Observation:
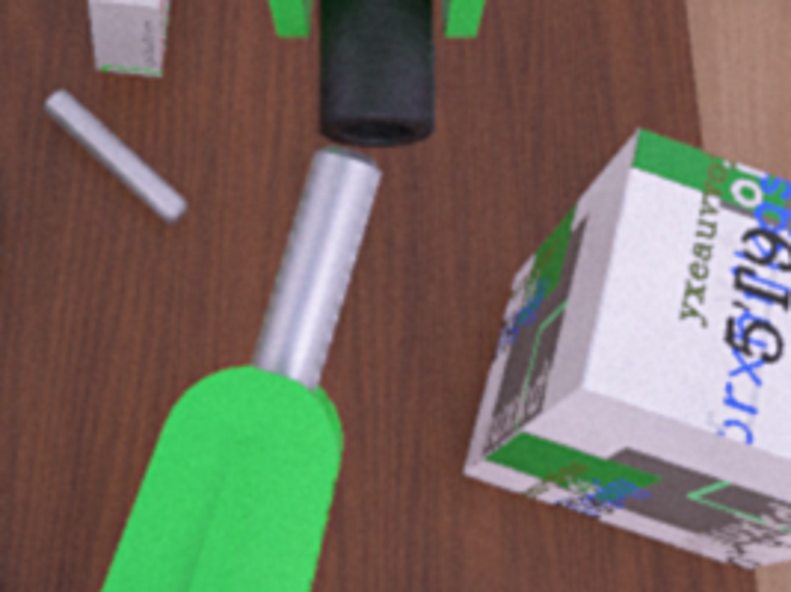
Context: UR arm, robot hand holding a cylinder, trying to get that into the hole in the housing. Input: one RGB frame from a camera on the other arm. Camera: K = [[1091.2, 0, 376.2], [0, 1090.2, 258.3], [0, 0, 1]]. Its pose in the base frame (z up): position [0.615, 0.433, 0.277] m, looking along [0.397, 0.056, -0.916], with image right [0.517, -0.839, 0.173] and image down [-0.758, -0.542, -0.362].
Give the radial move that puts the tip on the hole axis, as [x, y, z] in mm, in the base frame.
[2.1, -2.7, -1.3]
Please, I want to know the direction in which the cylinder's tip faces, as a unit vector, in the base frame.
[0.90, 0.28, 0.34]
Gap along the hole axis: 3.1 mm
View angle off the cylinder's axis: 81°
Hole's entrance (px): (376, 133)
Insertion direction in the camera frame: [0.00, -0.99, 0.17]
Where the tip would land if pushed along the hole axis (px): (350, 128)
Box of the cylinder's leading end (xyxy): [326, 146, 374, 162]
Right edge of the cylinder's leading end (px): (374, 161)
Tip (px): (350, 154)
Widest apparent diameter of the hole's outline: 69 px
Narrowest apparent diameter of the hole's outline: 20 px
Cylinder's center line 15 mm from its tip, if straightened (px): (349, 280)
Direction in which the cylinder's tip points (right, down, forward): [0.29, -0.96, 0.06]
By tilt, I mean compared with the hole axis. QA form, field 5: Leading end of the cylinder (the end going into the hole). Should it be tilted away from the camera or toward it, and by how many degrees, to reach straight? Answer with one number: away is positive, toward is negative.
6°
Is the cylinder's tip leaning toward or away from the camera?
It's leaning toward the camera.
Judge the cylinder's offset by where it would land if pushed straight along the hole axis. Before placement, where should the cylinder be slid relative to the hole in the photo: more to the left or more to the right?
It should be slid more to the right.
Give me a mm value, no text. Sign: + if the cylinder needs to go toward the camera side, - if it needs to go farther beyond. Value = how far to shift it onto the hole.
-1.9
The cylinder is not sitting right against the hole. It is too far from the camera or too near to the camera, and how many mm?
Too near to the camera, by 1.9 mm.
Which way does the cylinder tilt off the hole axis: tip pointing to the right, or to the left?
Right
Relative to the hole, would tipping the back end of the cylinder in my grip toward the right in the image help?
Yes
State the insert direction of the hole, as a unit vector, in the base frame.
[0.82, 0.54, 0.20]
